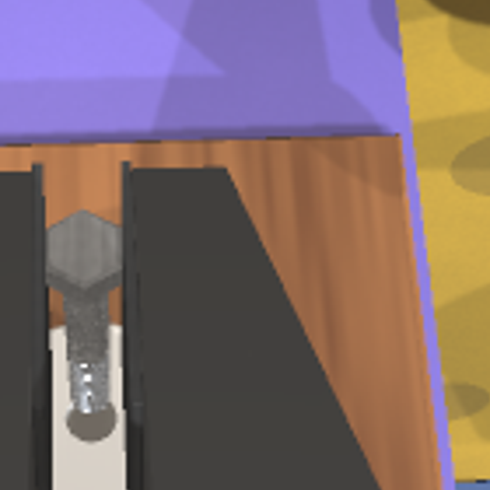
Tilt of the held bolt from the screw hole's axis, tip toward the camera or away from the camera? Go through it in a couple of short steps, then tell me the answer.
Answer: If it were straight, the held bolt would be seen about 24° from end-on
It's seen about 21° from end-on
Its back end leans 24 - 21 = 3° toward the camera, so its tip points away from the camera
=> Away
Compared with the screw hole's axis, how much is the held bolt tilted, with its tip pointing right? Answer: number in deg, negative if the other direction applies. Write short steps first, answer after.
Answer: Tip at x=90, y=395
20 mm back along its center line: x=85, y=281
If it were straight, that would be at x=87, y=267
The difference has a component of 2.2 px left
At about 15.91 px/mm, that's 2.2 / 15.91 = 0.1 mm
Its back end leans asin(0.1 / 20) = 0° that way
=> 0
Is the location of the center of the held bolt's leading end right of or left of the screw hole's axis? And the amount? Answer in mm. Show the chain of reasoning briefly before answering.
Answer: Tip at x=90, y=395, screw hole at x=91, y=418
Gap along the axis ≈ 4.3 mm
Pushed straight in, it lands at x=91, y=419
Its miss has a component of 0.0 px right
Scale that way ≈ 13.36 px/mm
Offset = 0.0 / 13.36 = 0.0 mm
=> 0.0 mm
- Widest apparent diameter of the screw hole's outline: 52 px
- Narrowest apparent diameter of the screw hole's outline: 47 px
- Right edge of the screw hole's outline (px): x=117, y=417
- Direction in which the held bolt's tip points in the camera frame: [0.02, 0.41, 0.91]
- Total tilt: 3 degrees
